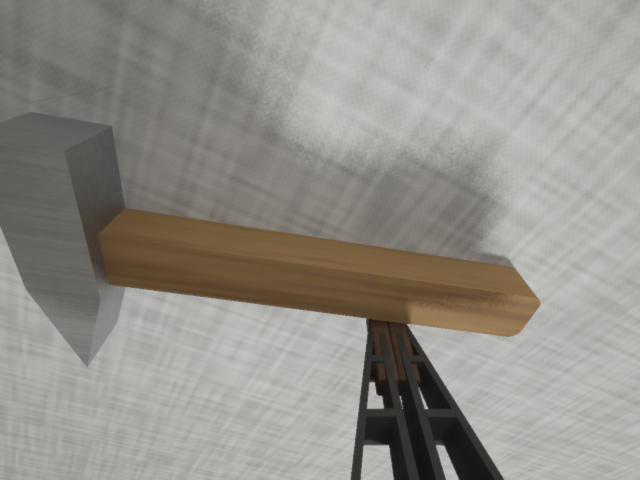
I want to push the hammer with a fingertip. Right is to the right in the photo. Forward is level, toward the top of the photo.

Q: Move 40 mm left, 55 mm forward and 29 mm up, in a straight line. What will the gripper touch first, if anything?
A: The hammer

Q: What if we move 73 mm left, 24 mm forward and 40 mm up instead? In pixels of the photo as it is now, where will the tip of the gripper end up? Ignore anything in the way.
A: (158, 357)

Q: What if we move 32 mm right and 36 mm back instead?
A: (441, 367)

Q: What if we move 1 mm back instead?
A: (382, 316)

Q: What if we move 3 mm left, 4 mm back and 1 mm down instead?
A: (375, 319)
